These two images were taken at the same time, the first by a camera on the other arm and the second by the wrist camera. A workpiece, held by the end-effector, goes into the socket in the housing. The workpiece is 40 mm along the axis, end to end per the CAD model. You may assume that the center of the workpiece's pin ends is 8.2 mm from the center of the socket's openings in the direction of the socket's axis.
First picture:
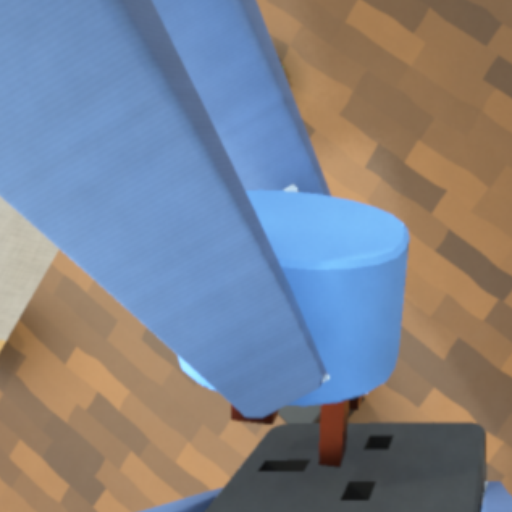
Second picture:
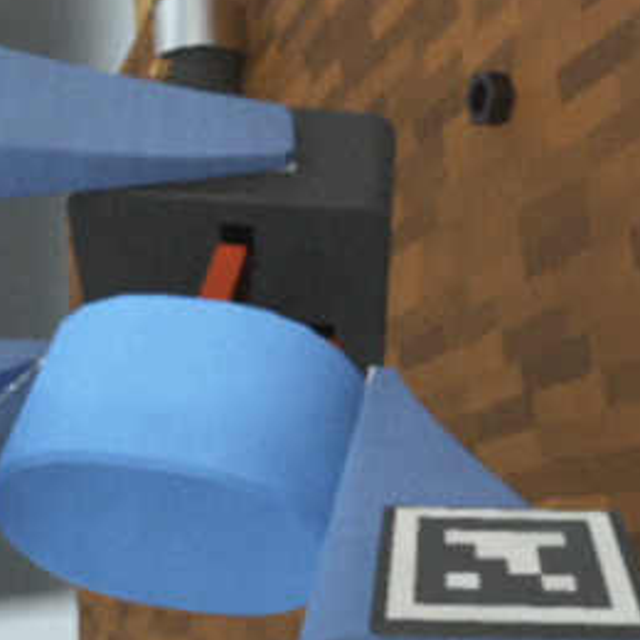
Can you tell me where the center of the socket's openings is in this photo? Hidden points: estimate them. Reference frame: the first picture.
(321, 465)
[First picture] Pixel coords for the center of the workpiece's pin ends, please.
(293, 423)
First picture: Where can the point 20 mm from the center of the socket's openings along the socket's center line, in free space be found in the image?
(310, 369)
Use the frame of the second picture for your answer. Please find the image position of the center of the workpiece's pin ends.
(242, 296)
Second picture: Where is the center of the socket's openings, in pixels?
(239, 286)
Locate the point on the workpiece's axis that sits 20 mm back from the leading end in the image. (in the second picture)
(206, 408)
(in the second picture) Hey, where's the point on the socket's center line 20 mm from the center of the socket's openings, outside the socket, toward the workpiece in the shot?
(219, 377)
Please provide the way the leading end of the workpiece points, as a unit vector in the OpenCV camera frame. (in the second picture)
[0.13, -0.73, 0.67]
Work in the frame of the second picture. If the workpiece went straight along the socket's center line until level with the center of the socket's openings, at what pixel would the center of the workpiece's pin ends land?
(250, 261)
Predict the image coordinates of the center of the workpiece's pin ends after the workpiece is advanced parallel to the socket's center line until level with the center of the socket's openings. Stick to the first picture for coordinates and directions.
(298, 461)
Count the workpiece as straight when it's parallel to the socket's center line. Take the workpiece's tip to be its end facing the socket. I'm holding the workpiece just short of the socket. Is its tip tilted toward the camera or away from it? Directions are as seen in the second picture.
Toward the camera.
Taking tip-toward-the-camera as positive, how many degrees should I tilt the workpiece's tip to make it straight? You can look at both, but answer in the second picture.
-11 degrees
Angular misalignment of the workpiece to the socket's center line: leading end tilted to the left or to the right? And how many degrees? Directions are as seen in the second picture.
4° right
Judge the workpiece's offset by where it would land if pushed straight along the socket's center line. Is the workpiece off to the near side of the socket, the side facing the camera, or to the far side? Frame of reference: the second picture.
near
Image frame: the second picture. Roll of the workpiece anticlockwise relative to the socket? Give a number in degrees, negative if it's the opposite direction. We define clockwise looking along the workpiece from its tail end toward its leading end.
3
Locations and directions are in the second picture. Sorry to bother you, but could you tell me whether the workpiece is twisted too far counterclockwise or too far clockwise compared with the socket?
Counterclockwise
